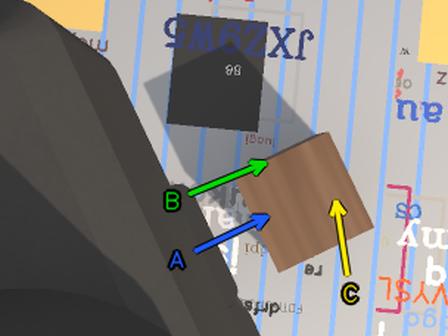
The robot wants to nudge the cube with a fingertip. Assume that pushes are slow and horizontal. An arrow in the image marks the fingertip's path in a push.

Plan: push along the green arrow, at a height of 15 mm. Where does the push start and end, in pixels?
From (190, 193) to (264, 163)

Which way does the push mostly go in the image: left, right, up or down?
right

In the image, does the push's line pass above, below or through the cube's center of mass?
Above it

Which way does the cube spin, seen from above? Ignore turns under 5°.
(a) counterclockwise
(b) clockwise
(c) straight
b
